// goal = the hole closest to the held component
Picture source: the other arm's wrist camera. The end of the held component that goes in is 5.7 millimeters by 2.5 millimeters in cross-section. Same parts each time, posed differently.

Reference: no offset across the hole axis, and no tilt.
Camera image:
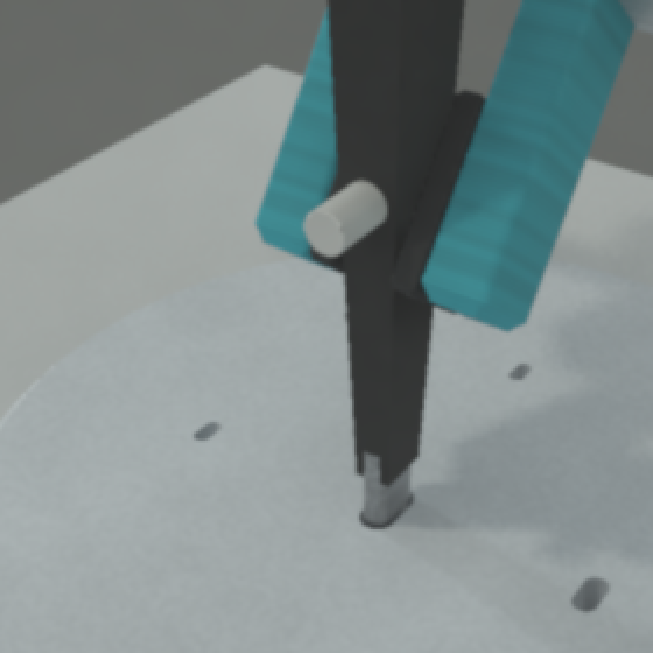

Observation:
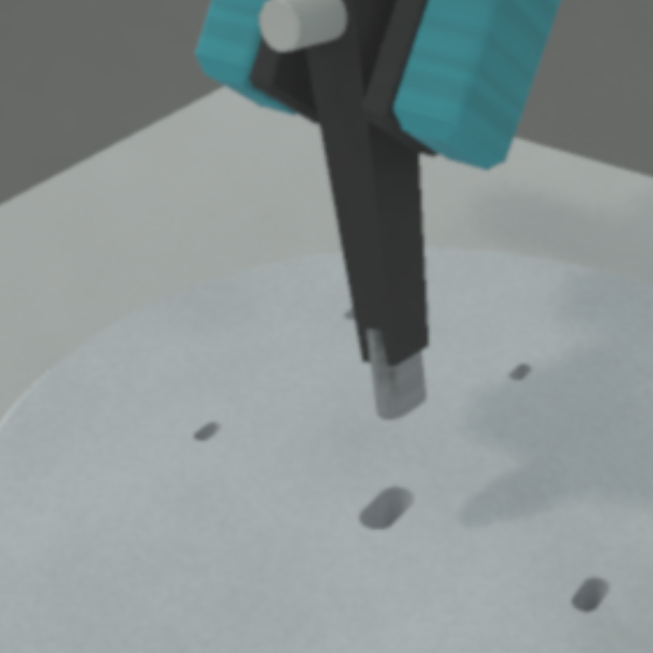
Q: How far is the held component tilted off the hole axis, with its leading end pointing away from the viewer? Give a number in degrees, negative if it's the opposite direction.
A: -15
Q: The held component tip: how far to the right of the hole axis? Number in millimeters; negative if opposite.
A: 1.1
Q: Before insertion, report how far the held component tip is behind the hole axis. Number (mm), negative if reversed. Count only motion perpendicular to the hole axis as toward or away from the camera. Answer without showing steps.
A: -0.7
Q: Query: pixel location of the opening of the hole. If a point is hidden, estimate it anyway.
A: x=387, y=507

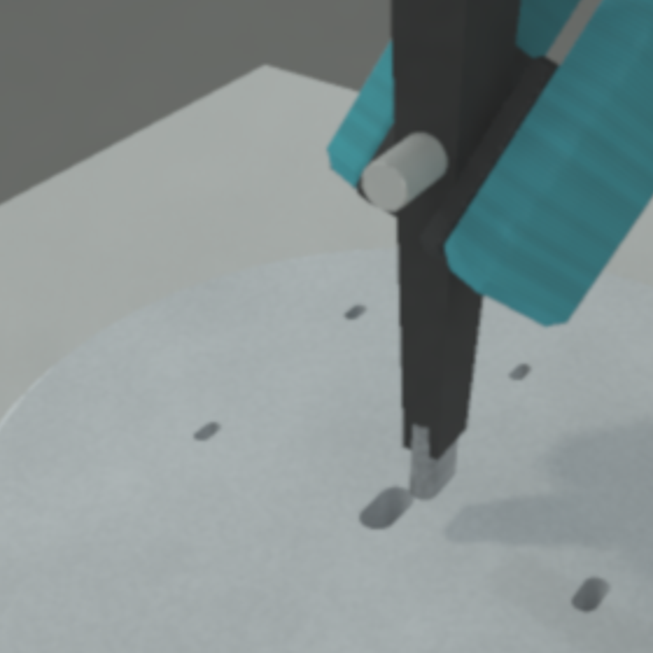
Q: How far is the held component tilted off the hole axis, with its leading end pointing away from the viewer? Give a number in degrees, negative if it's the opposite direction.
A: 0
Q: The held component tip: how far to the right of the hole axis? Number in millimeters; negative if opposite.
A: 4.0
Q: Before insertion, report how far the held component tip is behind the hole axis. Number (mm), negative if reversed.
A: -2.1
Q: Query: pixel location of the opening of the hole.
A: x=387, y=507

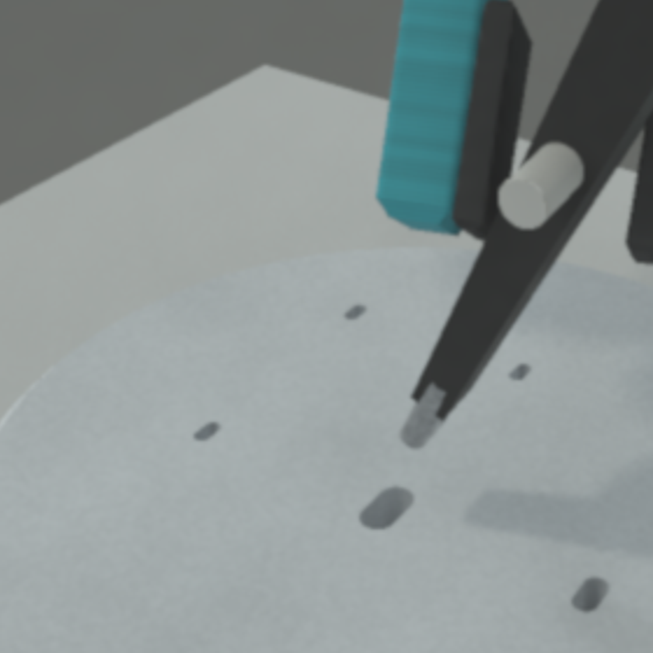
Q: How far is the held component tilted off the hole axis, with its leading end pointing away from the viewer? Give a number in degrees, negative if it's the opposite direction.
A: 13
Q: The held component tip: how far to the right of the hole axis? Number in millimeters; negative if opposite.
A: 2.8
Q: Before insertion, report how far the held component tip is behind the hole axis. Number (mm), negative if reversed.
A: -0.1
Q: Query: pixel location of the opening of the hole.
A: x=387, y=507

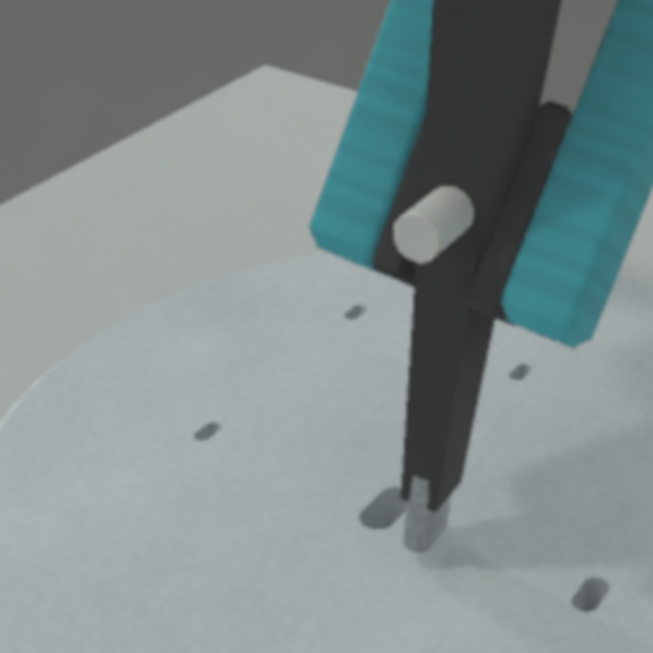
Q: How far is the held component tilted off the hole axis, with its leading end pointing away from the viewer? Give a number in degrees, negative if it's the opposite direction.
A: -3
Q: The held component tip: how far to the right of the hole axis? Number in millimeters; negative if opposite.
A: 3.4
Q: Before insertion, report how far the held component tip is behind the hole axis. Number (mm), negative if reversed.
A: -5.4
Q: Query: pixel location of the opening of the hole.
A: x=387, y=507

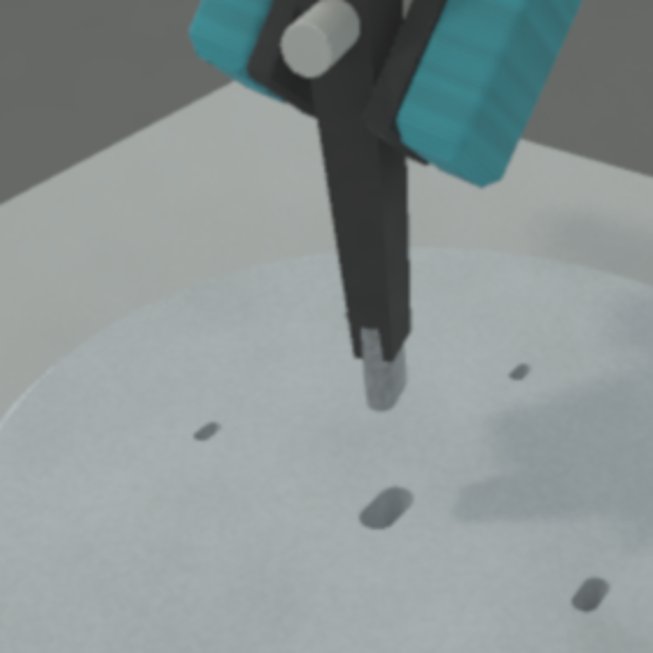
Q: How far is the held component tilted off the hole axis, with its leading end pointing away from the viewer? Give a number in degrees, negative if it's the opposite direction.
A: -3
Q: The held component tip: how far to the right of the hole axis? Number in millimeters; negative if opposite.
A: -0.2
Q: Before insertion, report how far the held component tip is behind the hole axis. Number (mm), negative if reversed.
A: 0.1
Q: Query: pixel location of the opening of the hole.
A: x=387, y=507
